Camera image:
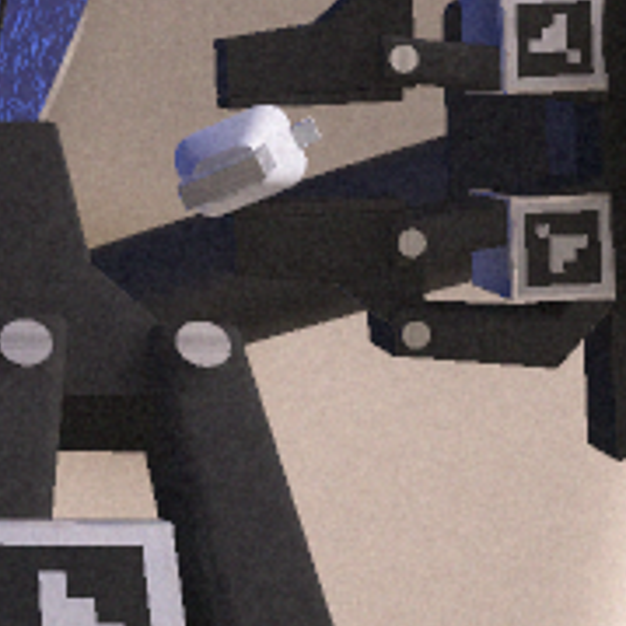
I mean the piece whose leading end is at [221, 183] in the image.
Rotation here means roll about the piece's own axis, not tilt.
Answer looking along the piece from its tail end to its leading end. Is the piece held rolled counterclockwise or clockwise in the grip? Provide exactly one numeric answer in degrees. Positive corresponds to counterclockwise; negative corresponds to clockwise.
-22
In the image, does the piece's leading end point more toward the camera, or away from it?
toward
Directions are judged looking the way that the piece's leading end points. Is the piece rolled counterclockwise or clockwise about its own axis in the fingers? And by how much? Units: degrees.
clockwise, 22 degrees
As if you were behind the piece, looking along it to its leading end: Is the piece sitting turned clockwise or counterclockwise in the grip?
clockwise
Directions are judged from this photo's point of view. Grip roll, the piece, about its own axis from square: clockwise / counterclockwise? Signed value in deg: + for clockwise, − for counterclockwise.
-22
